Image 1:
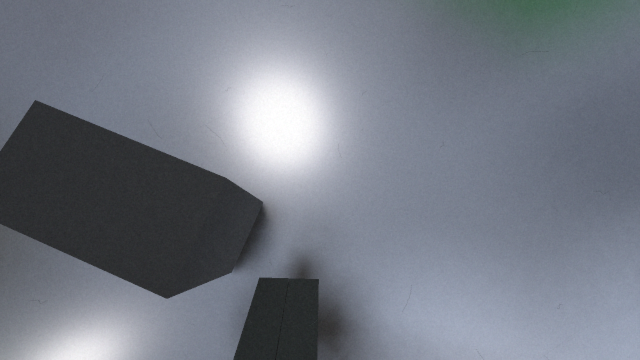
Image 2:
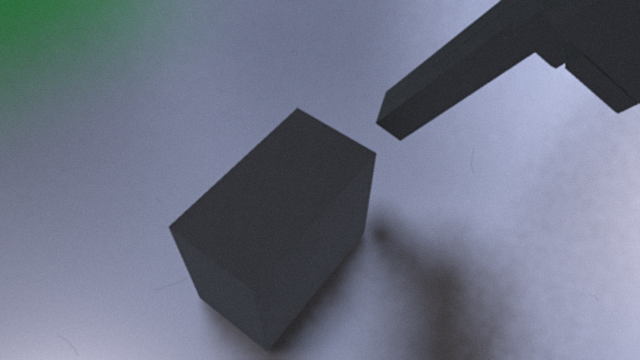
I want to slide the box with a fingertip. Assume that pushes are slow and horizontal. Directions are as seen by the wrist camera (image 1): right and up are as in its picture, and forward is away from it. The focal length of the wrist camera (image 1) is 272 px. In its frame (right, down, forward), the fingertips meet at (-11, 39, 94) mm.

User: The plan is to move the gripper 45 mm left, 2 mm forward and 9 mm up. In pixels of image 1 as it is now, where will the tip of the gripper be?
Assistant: (162, 264)

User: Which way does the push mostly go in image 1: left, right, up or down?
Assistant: left

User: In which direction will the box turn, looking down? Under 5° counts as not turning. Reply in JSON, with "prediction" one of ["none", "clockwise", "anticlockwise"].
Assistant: {"prediction": "clockwise"}
